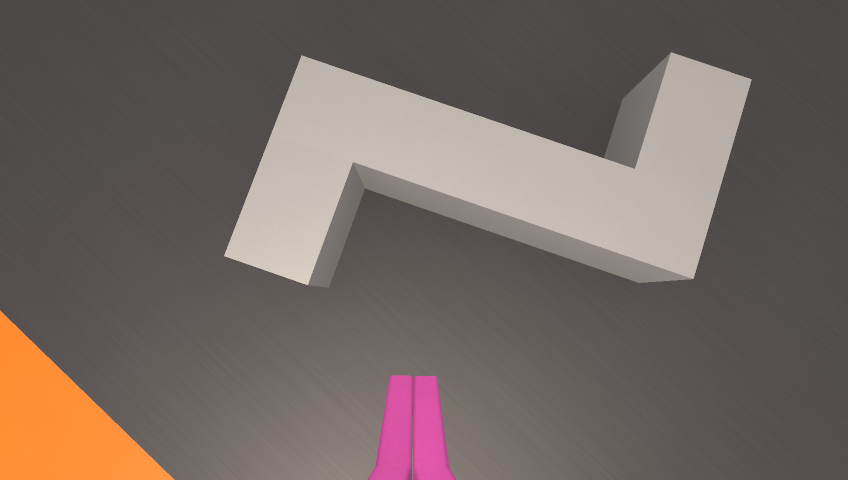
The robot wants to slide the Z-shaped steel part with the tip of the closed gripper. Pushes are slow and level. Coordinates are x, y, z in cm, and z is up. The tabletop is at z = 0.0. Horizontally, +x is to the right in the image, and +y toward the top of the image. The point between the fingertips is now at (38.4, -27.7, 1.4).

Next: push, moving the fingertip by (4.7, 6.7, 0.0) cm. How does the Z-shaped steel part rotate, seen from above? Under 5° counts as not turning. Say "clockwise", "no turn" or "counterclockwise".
counterclockwise

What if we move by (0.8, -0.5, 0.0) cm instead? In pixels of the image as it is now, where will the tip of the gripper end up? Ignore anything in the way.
(444, 415)
